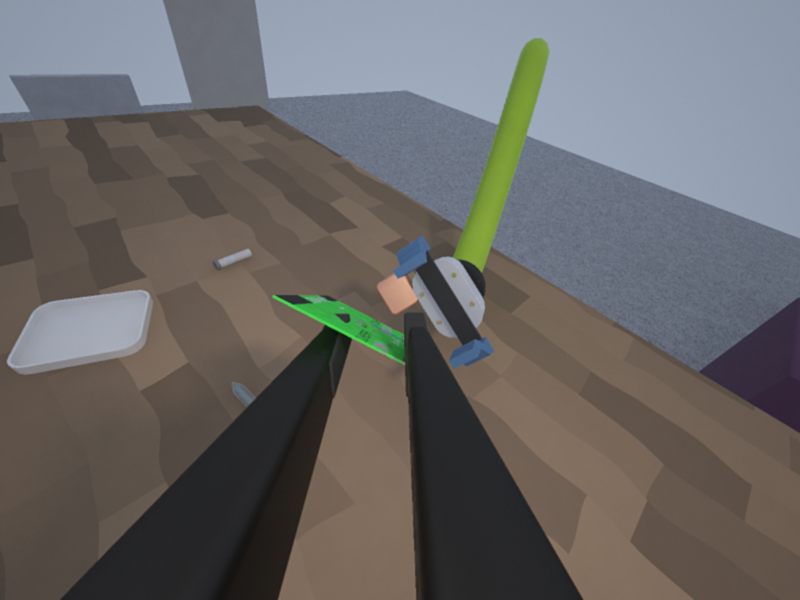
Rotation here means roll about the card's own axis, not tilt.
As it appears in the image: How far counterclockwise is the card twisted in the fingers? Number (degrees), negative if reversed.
-28.0

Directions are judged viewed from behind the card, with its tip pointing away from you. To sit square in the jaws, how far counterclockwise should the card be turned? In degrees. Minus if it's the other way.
28.0

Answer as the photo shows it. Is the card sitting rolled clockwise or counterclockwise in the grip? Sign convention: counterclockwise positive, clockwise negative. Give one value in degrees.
-28.0
